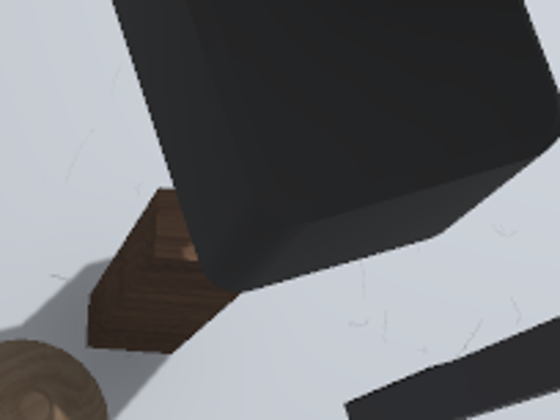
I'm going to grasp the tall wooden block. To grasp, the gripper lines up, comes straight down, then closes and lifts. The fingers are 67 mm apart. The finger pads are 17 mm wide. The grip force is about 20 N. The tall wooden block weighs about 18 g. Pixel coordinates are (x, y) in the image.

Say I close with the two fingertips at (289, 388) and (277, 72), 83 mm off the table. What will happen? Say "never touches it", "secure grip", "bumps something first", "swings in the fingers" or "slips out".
never touches it
